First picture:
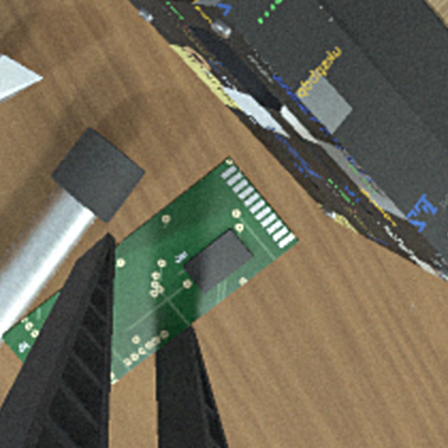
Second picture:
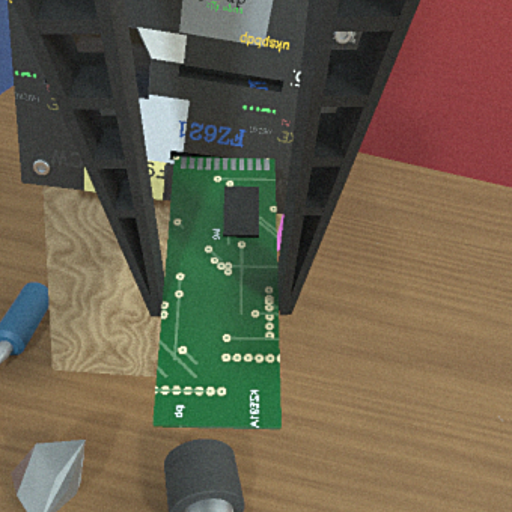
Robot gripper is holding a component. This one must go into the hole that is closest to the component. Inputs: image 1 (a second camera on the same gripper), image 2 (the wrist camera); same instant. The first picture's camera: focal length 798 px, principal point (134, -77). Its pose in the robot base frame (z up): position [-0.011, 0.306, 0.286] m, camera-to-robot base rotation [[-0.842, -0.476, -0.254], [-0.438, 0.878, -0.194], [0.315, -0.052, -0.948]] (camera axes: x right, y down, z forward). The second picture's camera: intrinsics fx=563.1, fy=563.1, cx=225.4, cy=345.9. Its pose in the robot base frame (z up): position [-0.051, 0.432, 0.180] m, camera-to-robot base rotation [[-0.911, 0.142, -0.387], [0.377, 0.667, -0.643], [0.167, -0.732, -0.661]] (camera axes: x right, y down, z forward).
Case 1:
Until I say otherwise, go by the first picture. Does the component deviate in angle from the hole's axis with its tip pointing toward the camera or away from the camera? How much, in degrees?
toward, 18°
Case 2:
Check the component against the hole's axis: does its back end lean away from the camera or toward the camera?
away
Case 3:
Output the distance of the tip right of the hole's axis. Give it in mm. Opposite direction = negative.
2.9
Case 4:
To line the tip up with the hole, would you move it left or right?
left
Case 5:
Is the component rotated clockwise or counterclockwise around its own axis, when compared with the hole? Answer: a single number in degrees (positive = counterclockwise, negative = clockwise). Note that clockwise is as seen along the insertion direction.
10
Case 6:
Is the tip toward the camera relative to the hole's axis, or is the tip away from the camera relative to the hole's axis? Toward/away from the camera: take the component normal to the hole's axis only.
toward
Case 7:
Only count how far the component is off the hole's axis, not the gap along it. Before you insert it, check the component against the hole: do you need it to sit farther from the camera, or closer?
Farther
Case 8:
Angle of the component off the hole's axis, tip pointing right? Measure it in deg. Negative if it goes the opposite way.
12
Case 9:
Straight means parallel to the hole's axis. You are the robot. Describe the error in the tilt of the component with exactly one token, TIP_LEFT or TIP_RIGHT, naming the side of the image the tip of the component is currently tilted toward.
TIP_RIGHT
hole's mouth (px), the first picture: (284, 152)
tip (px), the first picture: (264, 198)
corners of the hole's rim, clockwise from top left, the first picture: (247, 114), (253, 116), (321, 190), (315, 187)
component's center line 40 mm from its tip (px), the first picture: (127, 304)
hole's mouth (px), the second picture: (218, 161)
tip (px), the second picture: (224, 159)
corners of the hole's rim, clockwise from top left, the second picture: (170, 150), (265, 162), (263, 172), (169, 160)
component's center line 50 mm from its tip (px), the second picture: (219, 342)
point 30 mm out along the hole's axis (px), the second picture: (225, 219)
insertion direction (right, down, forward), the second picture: [-0.07, -0.68, 0.73]
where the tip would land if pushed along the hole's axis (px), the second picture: (221, 139)
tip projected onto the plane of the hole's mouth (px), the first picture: (297, 158)
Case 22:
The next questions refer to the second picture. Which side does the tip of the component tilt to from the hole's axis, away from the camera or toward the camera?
toward
